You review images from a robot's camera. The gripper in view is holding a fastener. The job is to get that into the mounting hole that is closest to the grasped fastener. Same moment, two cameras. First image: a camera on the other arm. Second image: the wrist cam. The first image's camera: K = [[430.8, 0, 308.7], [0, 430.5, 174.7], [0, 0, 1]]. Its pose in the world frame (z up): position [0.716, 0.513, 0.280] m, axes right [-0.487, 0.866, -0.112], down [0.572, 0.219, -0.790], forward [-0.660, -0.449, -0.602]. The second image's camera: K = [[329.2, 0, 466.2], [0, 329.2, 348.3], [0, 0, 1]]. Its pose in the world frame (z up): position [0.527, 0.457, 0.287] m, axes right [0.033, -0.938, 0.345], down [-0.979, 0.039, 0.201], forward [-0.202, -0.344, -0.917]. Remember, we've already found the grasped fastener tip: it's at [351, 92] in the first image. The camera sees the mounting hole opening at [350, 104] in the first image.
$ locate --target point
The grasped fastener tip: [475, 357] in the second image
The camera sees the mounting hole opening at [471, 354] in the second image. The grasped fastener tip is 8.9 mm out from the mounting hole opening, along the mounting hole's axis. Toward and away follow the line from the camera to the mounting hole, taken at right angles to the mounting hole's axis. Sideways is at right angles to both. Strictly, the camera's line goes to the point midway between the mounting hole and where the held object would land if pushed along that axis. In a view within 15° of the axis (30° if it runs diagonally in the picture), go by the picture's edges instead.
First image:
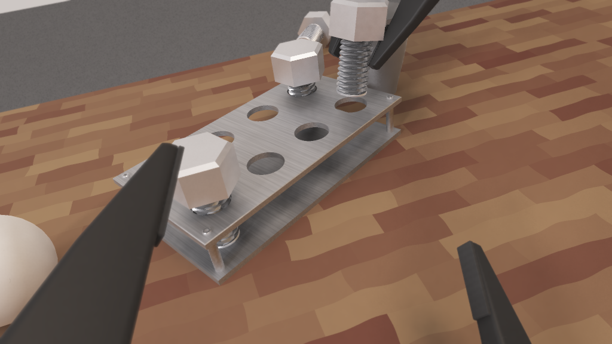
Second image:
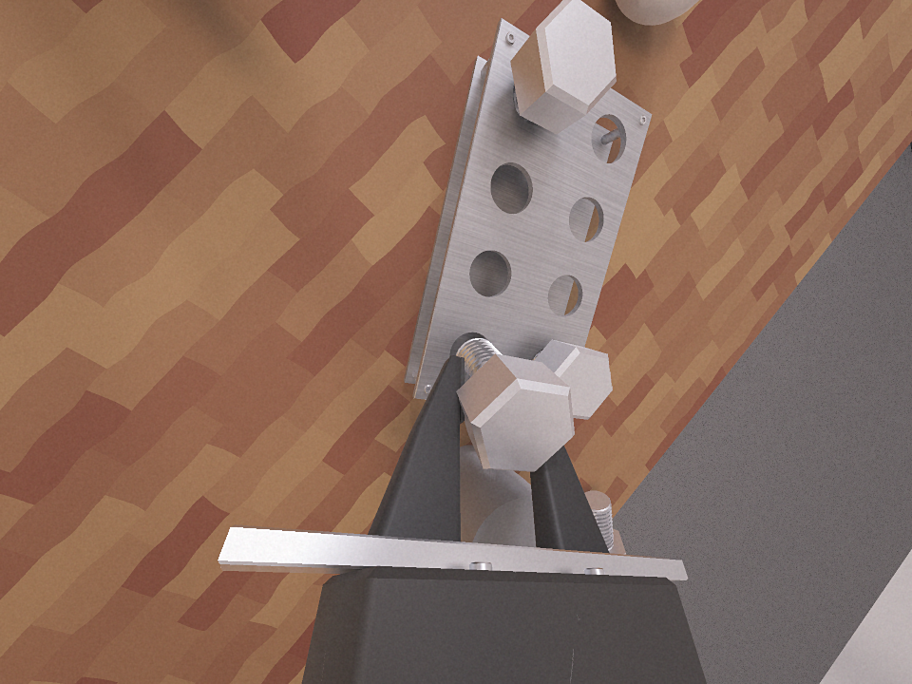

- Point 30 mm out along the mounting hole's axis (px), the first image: [348, 60]
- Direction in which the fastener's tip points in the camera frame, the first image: [-0.05, 0.86, 0.51]
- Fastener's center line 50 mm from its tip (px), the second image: [521, 422]
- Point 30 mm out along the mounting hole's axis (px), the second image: [498, 371]
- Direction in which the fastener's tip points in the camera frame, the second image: [-0.26, -0.37, 0.89]
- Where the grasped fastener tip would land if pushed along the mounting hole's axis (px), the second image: [468, 353]
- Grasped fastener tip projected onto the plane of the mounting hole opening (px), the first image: [352, 105]

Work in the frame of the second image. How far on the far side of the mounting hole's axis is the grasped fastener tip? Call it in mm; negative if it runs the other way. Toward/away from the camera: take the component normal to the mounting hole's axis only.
-1.2

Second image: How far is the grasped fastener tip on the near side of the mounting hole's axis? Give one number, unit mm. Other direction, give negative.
+1.2

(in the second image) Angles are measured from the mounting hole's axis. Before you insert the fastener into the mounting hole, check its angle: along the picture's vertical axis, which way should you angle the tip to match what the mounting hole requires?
Down

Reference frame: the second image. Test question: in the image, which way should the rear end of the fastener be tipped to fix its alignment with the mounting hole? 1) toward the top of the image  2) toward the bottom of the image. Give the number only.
1
